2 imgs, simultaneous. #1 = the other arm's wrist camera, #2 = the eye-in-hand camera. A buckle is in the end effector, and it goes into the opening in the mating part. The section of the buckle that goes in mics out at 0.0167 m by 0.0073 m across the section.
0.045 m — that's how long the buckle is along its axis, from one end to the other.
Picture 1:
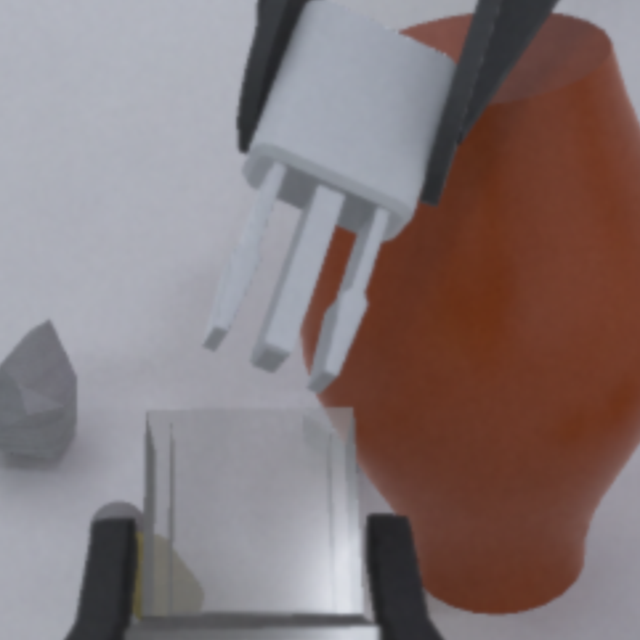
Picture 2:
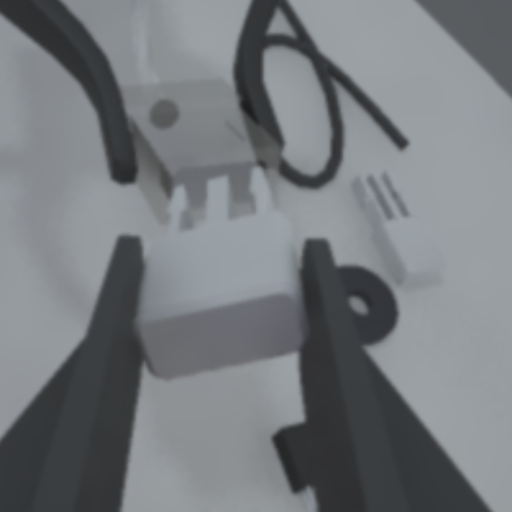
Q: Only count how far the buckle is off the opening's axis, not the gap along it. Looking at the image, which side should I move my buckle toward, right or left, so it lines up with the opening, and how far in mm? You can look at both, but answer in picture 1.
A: Left, 2 mm
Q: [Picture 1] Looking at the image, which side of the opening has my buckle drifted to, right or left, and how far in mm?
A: Right, 2 mm
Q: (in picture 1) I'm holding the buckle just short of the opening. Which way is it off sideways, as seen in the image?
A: Right.
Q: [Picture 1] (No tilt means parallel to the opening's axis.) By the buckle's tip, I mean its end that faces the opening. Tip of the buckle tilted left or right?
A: Left
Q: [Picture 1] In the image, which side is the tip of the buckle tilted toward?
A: Left
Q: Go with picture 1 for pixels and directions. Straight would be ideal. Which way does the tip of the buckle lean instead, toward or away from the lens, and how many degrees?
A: Away from the lens, 3°
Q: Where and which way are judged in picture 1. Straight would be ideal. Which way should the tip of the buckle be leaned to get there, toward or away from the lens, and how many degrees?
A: Toward the lens, 3°
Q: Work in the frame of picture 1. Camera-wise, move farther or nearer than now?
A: Farther
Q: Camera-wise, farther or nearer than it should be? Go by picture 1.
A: Nearer
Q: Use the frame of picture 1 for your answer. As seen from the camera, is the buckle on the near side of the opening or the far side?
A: near
